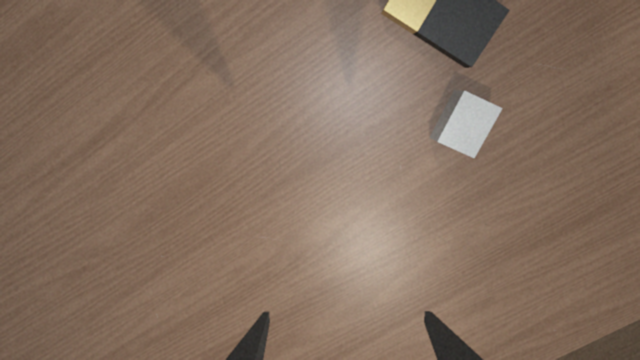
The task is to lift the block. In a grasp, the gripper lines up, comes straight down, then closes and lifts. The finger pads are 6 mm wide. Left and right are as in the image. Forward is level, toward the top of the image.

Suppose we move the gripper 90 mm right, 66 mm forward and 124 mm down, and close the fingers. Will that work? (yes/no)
yes

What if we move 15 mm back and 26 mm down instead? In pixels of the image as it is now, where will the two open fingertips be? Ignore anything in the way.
[278, 308] and [406, 308]

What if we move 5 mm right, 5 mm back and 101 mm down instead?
[298, 229] and [390, 228]

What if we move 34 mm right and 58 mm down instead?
[343, 251] and [455, 251]
